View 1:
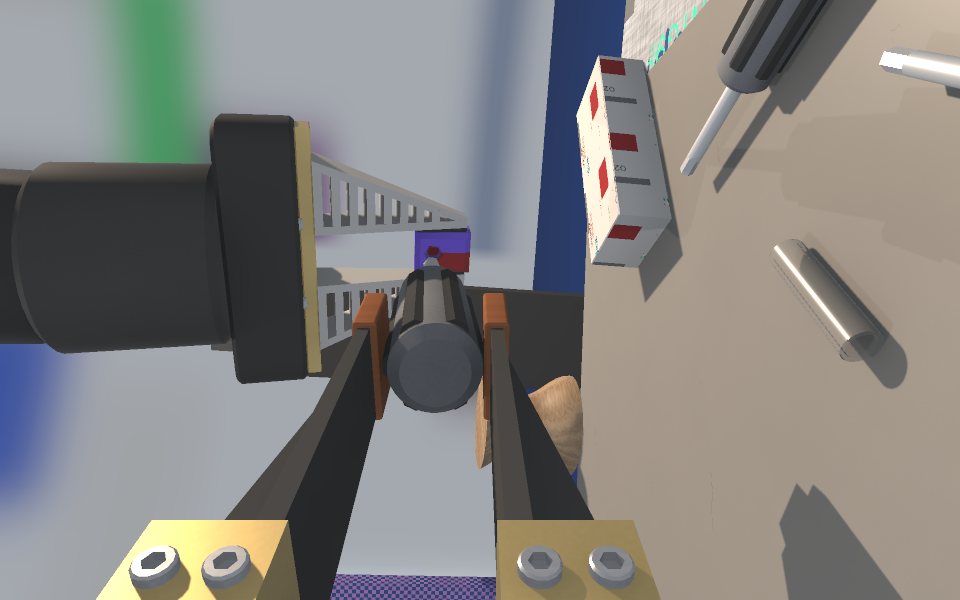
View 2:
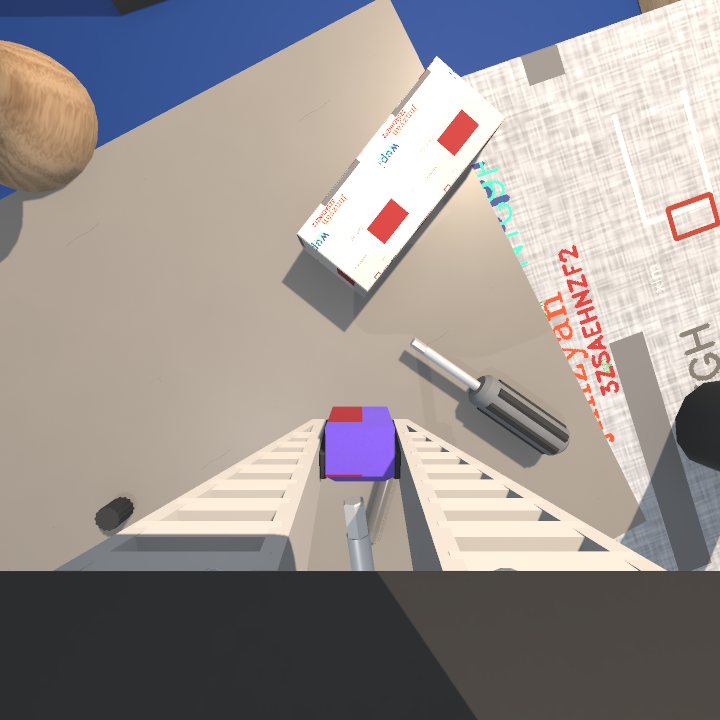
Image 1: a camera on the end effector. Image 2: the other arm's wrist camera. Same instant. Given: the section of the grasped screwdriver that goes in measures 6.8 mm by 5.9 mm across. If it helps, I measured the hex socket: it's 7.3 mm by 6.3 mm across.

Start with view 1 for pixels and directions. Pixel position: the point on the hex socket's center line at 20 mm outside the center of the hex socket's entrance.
[435, 270]

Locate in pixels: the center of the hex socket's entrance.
[433, 254]

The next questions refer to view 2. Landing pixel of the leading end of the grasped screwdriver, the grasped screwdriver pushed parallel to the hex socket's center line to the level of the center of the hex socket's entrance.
[353, 473]

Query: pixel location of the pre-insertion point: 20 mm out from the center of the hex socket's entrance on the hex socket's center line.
[358, 536]

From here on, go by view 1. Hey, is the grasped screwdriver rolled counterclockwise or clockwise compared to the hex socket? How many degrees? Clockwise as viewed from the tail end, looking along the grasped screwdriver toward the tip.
clockwise, 5 degrees

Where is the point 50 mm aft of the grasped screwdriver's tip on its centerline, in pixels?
[432, 293]

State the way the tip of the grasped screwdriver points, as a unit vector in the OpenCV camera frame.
[-0.08, -0.27, 0.96]

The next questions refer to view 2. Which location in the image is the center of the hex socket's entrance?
[358, 472]

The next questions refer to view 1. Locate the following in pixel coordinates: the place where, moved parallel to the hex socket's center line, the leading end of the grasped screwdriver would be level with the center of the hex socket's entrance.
[430, 258]

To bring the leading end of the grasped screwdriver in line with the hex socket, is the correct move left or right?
right

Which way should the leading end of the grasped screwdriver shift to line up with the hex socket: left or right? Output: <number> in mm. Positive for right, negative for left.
+1.3

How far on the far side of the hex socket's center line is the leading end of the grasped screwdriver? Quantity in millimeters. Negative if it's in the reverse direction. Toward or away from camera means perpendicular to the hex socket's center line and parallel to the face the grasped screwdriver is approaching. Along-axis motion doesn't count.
+1.5

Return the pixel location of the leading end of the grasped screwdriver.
[431, 264]

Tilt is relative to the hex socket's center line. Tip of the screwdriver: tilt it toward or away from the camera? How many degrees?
Toward, 8°

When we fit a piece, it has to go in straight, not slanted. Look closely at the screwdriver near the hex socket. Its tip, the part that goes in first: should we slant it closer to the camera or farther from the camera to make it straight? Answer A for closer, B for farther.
A

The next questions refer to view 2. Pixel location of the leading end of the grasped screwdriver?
[353, 500]

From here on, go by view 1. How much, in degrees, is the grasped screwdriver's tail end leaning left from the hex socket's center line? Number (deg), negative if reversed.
+1

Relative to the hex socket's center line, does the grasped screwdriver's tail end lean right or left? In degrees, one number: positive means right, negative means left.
-1

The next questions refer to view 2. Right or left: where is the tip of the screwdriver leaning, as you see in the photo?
left
